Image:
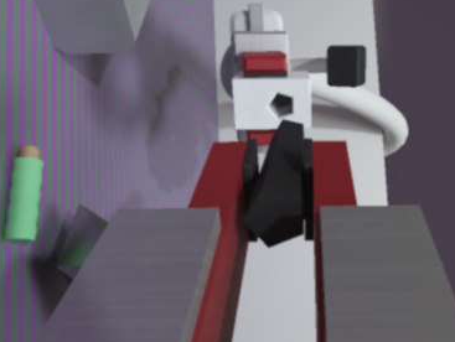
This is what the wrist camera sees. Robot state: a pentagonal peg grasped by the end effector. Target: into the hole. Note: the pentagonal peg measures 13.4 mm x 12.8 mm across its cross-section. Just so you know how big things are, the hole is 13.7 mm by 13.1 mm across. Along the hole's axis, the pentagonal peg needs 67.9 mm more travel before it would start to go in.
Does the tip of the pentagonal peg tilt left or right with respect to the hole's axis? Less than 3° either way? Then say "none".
none
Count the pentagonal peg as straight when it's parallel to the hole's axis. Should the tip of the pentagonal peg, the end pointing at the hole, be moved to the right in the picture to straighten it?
No
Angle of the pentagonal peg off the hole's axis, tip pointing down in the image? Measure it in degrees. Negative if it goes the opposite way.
2
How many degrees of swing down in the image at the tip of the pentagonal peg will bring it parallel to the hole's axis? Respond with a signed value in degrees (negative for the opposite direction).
-2
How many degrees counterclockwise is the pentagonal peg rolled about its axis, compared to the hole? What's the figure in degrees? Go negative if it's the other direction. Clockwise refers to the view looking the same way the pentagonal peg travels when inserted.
4
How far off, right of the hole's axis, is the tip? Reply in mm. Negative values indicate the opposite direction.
4.4
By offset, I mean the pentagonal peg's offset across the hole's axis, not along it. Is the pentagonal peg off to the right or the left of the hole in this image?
The right
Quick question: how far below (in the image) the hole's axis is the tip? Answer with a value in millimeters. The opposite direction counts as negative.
-0.1
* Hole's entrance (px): (281,106)
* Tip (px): (289,135)
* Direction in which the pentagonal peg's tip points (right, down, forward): [-0.02, -0.29, 0.96]
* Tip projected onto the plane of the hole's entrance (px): (289,105)
